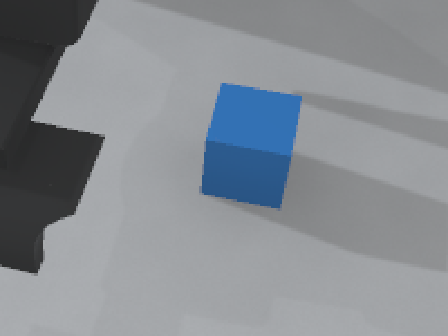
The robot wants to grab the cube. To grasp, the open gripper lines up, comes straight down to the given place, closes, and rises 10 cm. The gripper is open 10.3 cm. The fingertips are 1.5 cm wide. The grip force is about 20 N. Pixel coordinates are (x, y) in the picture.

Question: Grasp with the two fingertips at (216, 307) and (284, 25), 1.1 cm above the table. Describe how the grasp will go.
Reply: It's held firmly, and lifts cleanly.
